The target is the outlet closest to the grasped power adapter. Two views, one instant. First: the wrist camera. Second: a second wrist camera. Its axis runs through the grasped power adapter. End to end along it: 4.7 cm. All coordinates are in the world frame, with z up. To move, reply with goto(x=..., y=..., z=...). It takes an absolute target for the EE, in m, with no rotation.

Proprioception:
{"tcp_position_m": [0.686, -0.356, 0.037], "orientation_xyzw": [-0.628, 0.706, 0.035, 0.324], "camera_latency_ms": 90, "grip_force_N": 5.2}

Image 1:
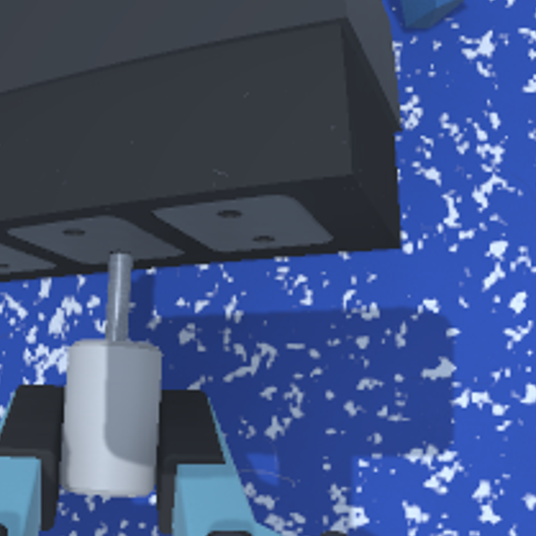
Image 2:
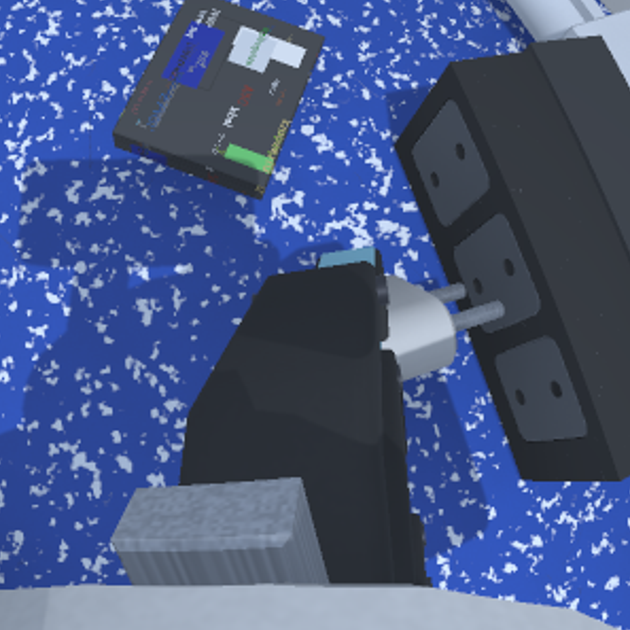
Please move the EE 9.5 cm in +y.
goto(x=0.686, y=-0.261, z=0.037)
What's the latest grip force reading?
5.2 N
